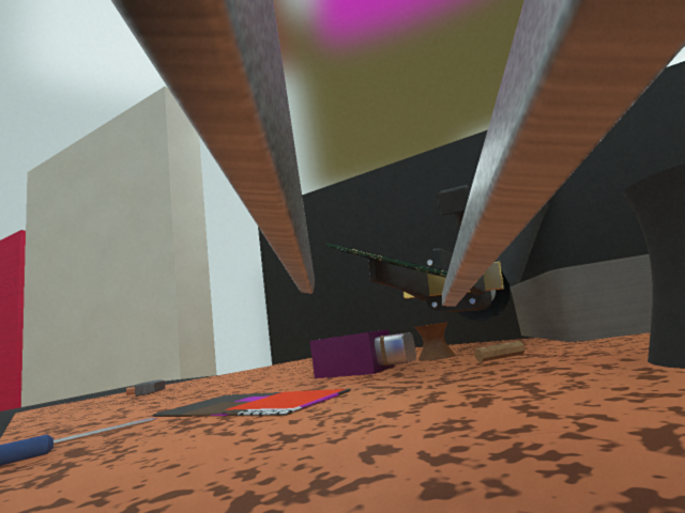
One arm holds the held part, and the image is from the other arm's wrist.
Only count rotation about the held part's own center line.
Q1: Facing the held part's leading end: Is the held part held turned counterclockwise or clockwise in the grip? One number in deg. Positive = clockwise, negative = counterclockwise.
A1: 21

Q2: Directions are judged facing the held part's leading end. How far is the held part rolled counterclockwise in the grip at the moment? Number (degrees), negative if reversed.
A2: -21
